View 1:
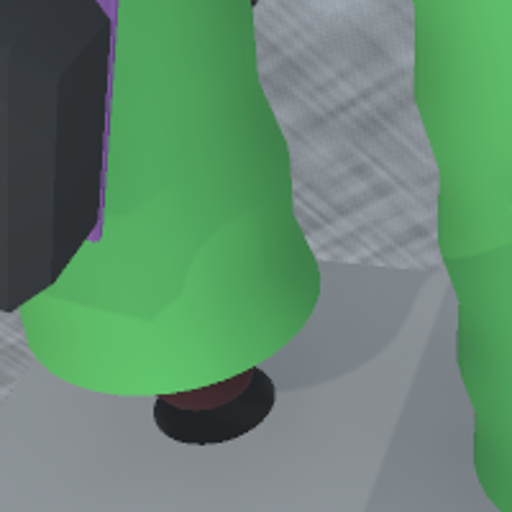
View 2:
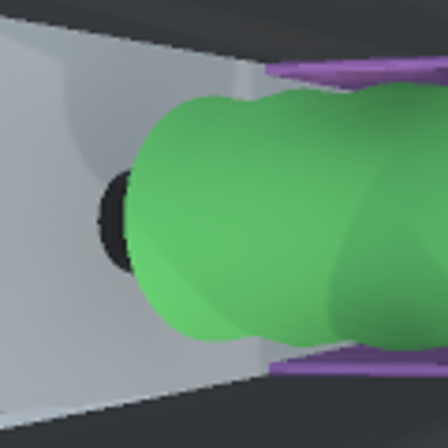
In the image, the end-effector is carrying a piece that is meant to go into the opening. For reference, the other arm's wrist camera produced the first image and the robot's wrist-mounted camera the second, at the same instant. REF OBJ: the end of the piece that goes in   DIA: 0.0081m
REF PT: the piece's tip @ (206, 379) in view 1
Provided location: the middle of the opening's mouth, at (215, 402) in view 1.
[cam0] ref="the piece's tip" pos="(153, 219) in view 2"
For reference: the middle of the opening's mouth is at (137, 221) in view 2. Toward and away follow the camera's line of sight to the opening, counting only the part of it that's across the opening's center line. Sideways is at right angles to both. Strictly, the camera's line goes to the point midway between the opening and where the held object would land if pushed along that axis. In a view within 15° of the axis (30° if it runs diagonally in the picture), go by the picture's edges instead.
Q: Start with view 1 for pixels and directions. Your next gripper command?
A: It's lined up and straight, so slide it straight in.
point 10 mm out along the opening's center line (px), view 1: (177, 299)
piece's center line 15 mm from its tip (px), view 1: (145, 211)
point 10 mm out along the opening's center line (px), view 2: (216, 220)
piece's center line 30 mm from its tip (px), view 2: (428, 216)
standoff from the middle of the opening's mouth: 2.3 mm
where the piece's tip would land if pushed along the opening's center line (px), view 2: (136, 219)
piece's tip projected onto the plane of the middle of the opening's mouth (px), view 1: (214, 400)

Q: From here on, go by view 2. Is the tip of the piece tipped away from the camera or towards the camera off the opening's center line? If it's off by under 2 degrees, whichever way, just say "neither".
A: neither

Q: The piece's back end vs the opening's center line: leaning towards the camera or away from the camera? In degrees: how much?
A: 0 degrees
